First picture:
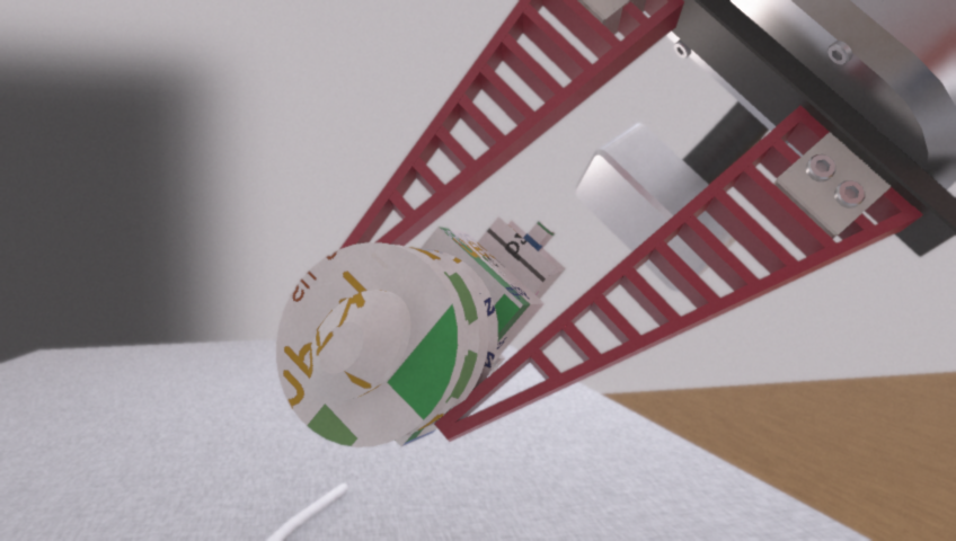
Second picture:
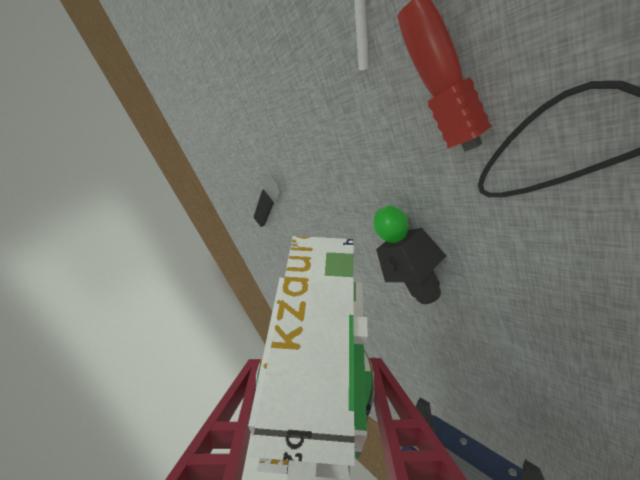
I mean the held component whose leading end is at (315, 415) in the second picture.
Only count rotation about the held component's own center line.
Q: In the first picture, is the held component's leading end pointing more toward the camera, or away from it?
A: Toward
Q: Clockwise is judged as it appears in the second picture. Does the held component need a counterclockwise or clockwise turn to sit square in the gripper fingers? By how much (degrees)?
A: 4.9° counterclockwise
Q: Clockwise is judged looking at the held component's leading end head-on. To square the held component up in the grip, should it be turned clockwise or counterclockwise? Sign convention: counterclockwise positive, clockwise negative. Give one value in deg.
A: -4.9
